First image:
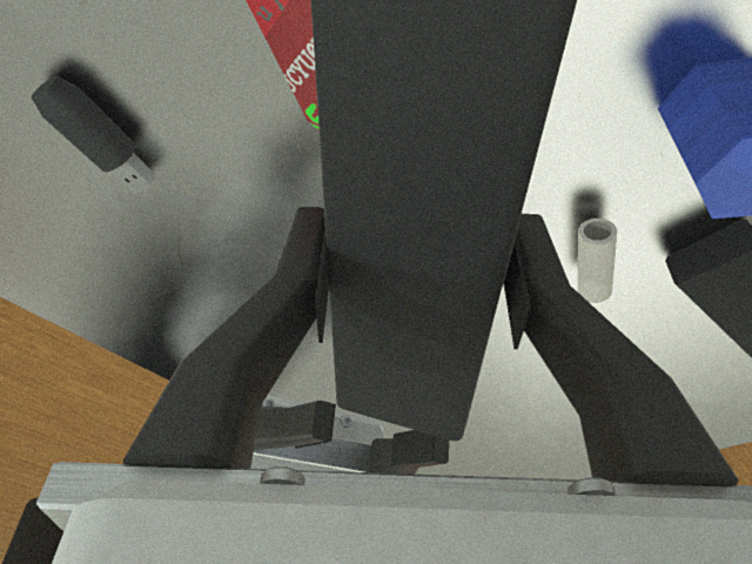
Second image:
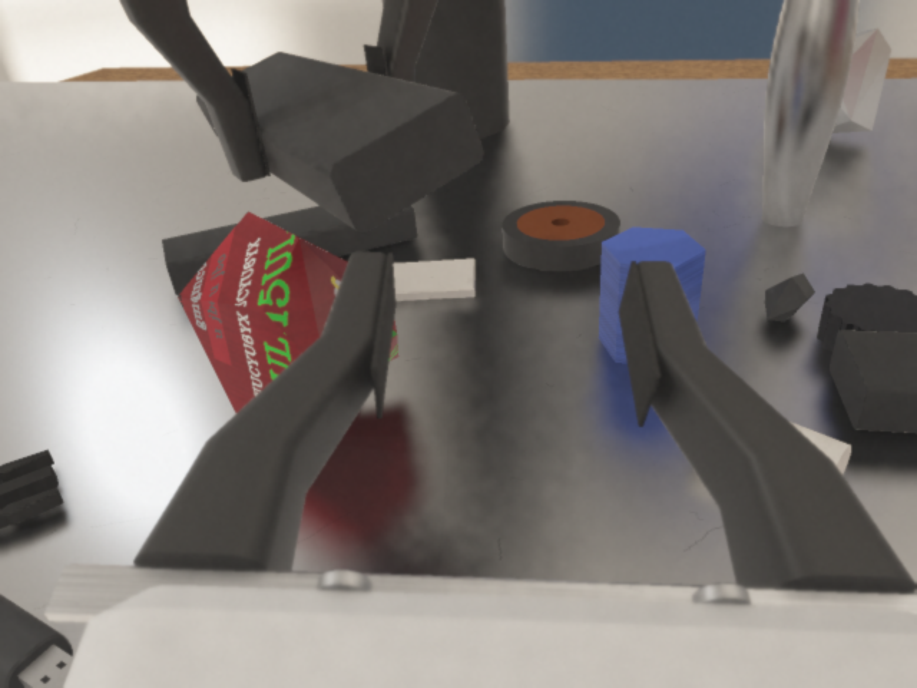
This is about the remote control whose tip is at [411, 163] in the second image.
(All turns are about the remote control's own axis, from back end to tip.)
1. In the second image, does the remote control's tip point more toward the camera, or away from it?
toward
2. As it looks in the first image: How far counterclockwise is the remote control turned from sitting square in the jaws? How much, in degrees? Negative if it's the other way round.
-15.8
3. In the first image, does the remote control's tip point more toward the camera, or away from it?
away
